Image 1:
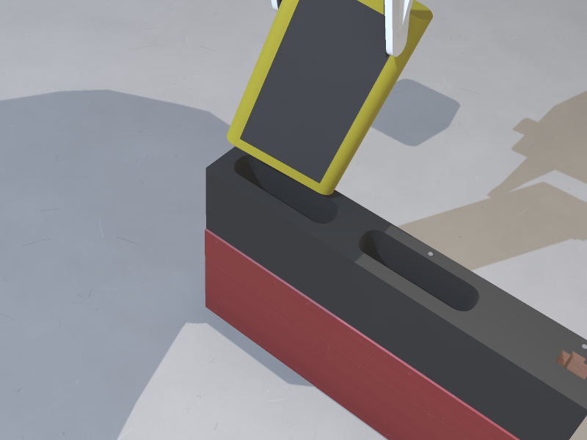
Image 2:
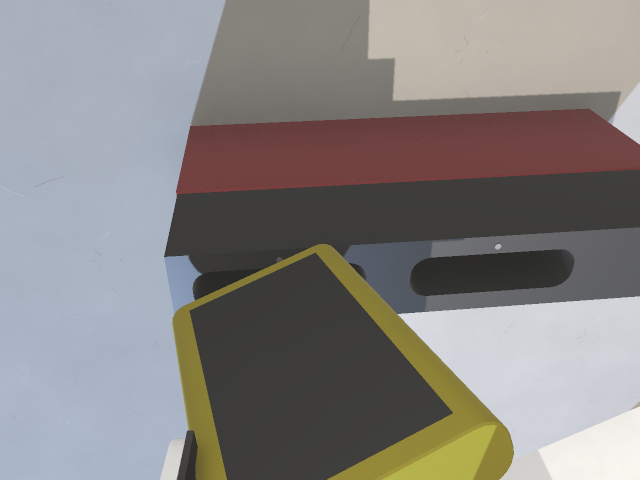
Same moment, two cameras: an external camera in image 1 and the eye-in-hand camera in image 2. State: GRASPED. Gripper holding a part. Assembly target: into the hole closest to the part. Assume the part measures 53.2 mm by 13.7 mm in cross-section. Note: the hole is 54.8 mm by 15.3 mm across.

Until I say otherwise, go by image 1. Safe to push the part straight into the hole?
No. Swing the part's rear end 17° to the left and 4° toward the viewer, pivoting on its tip. Turn it 17° clockwise, as seen from its rear end. Move the part 3.0 mm to the right and 7.6 mm toward the viewer. Then guide it straight in.

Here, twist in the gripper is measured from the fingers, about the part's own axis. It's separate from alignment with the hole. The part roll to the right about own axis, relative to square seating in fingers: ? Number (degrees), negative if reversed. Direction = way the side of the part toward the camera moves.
20

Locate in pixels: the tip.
[281, 161]

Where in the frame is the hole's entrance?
[285, 187]

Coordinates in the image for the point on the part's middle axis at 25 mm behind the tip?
[301, 118]

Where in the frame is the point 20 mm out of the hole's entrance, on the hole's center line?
[288, 154]

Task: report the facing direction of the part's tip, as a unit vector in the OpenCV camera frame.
[-0.36, 0.67, 0.65]

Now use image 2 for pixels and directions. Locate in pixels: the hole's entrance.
[280, 287]

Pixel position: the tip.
[258, 293]

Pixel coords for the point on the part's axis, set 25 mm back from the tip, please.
[278, 331]

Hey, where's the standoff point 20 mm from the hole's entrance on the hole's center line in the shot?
[284, 328]

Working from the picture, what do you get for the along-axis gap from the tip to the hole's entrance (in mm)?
8.4

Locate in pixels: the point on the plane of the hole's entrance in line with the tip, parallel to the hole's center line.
[258, 277]

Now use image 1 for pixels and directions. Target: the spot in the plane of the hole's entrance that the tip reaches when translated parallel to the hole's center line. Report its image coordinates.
[279, 175]

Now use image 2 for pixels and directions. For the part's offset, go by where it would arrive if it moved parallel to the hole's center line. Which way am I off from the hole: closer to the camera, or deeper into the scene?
Closer to the camera.

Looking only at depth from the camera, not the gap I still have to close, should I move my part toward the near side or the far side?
Toward the far side.

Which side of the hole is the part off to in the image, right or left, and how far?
Left, 6.9 mm

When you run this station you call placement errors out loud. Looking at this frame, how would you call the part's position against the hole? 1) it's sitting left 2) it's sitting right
1
